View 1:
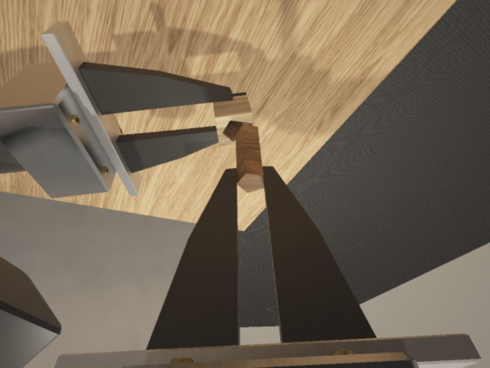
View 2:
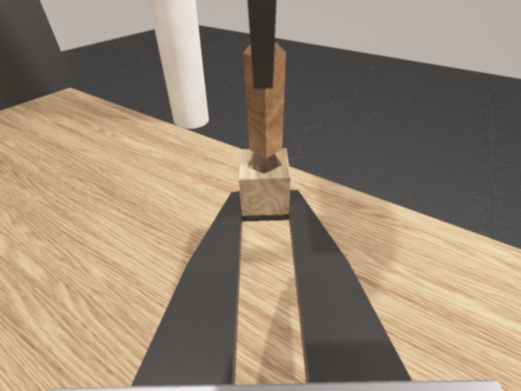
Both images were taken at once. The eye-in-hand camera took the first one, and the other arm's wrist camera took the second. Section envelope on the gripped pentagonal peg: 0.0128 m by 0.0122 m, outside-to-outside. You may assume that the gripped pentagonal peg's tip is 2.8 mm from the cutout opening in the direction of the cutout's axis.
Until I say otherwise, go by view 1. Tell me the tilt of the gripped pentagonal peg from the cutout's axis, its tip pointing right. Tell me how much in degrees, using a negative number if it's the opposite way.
7
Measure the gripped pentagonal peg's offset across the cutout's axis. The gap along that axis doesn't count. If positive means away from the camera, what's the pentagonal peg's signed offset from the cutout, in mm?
+1.9 mm
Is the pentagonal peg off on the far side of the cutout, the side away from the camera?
Yes
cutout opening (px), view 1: (235, 130)
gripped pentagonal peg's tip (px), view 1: (248, 133)
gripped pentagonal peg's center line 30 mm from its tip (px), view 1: (250, 171)
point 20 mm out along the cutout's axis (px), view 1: (240, 153)
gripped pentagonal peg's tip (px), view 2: (265, 146)
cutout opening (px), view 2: (263, 162)
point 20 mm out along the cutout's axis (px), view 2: (262, 114)
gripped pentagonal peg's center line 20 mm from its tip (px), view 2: (265, 101)
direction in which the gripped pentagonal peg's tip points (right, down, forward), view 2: [0.03, 0.66, 0.75]
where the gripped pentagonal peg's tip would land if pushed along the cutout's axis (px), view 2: (265, 152)
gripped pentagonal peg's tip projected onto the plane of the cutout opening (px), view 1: (247, 130)
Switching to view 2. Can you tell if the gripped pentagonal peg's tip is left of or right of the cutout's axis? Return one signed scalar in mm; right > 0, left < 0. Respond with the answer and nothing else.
1.0
